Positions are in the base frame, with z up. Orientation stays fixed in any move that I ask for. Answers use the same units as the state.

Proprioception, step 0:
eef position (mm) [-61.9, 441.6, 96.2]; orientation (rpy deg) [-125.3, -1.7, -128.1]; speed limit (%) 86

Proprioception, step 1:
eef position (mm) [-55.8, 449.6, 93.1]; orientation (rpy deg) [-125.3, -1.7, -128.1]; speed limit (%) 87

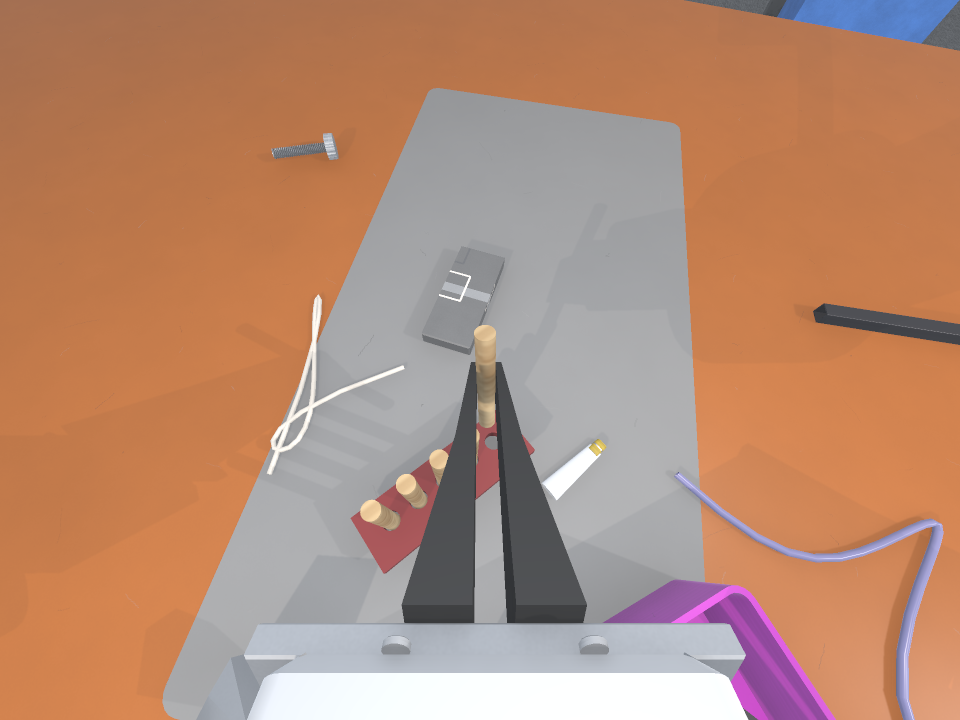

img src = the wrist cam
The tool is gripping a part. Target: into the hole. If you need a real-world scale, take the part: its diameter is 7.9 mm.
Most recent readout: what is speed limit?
87%

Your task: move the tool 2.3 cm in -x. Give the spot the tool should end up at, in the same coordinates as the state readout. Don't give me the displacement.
[-78.8, 449.6, 93.1]
